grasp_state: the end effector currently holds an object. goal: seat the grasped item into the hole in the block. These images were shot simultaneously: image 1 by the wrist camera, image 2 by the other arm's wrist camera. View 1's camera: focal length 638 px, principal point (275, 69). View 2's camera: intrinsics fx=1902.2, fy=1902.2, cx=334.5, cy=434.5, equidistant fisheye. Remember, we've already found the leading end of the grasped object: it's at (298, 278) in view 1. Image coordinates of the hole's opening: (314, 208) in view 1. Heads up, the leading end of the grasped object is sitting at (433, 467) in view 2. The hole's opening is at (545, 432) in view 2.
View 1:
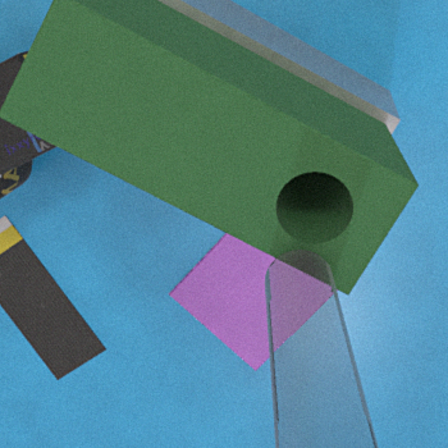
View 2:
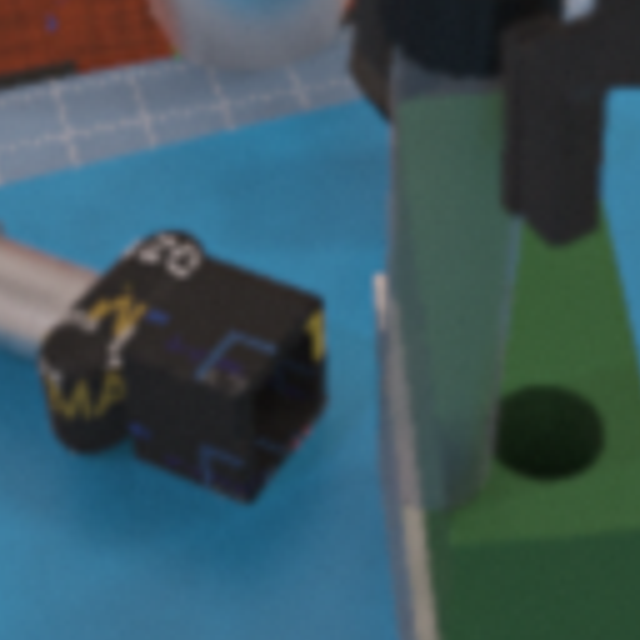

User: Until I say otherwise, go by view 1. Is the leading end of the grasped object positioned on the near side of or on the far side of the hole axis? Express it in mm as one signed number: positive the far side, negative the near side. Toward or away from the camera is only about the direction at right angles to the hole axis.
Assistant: 14.4
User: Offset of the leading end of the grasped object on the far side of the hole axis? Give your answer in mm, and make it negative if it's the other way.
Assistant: 14.4
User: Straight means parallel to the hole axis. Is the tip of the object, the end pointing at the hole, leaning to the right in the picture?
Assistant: No
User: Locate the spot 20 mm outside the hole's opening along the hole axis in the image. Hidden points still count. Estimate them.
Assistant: (320, 260)
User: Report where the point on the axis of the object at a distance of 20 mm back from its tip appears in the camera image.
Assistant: (308, 342)
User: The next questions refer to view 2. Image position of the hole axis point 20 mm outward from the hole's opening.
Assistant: (555, 326)
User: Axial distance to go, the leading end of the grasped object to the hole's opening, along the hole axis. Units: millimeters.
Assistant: 0.5 mm
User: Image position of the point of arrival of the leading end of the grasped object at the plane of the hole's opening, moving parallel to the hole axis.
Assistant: (433, 470)
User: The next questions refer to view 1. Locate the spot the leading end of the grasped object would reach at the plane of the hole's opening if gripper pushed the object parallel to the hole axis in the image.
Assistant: (298, 277)
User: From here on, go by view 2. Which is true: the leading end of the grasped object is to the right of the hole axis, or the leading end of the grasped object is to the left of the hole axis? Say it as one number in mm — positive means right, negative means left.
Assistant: -13.3
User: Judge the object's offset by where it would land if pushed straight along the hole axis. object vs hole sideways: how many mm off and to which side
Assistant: 13.3 mm, left
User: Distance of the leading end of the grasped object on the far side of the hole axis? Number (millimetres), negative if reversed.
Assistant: -6.9
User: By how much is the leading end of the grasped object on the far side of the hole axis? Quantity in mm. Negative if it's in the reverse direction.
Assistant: -6.9
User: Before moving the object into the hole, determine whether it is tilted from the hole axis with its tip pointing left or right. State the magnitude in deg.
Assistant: 2° left
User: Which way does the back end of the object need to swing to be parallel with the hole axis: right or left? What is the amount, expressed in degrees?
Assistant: 2° left
